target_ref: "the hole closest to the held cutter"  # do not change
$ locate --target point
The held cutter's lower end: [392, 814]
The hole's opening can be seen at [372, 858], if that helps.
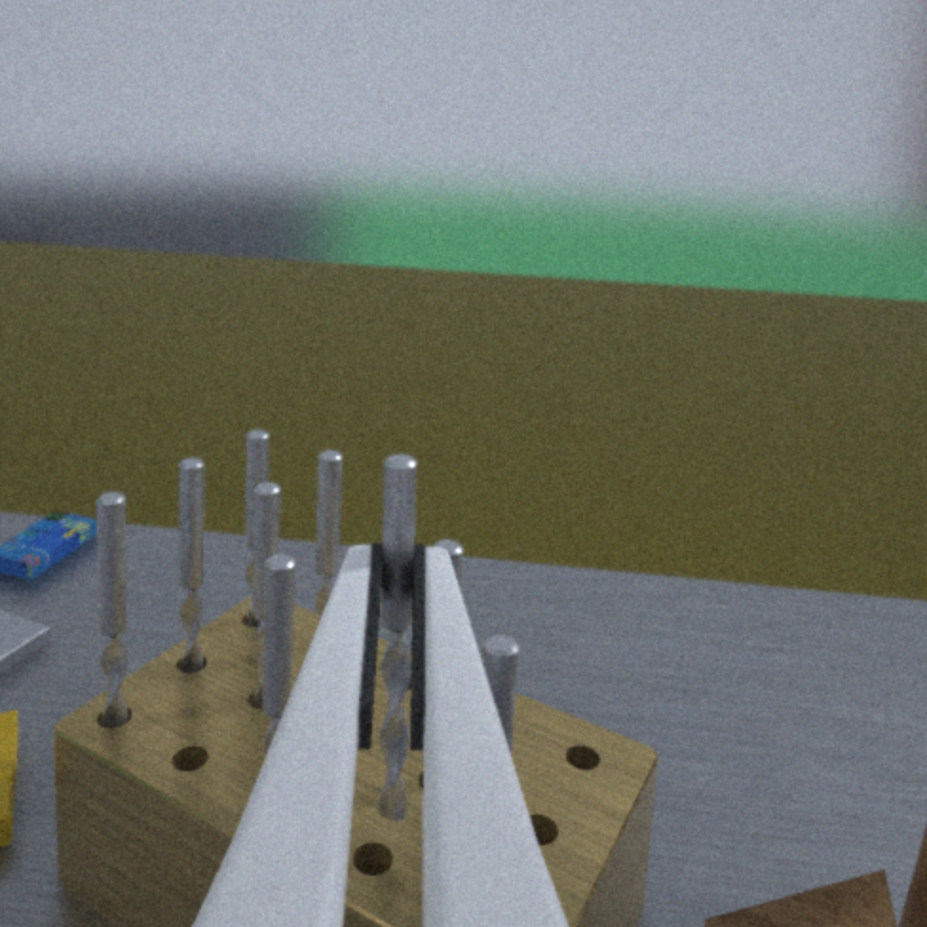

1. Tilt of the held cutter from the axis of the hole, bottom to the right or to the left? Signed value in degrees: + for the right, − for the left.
0.9
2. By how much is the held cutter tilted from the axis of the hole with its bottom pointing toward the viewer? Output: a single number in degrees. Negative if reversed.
0.9
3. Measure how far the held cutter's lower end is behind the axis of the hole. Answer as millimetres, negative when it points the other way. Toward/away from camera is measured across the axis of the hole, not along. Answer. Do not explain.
2.8
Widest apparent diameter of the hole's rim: 40 px
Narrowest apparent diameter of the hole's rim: 33 px
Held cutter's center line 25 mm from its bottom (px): [394, 695]
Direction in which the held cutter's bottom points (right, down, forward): [-0.03, 0.99, 0.15]
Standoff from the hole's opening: 7.0 mm
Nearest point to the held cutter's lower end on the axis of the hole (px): [374, 826]
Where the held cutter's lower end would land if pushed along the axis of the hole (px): [390, 846]
